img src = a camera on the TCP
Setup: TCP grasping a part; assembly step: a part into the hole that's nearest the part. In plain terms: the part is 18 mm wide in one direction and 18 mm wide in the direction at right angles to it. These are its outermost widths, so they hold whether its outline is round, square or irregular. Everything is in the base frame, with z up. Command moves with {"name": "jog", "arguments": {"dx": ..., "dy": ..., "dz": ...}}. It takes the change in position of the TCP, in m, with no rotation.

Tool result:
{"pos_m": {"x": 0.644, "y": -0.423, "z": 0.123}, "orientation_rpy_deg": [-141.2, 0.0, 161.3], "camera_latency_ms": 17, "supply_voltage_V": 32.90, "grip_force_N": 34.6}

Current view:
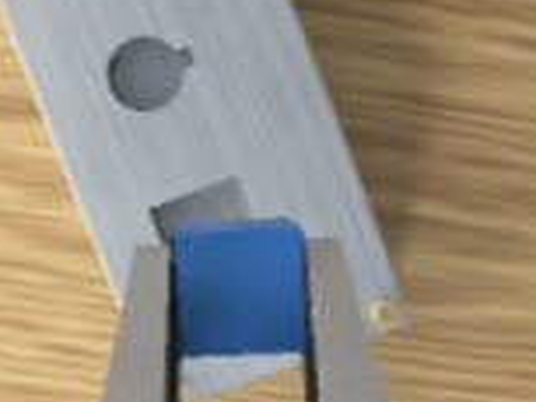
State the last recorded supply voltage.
32.90 V
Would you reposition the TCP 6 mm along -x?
{"name": "jog", "arguments": {"dx": -0.006, "dy": 0.000, "dz": 0.000}}
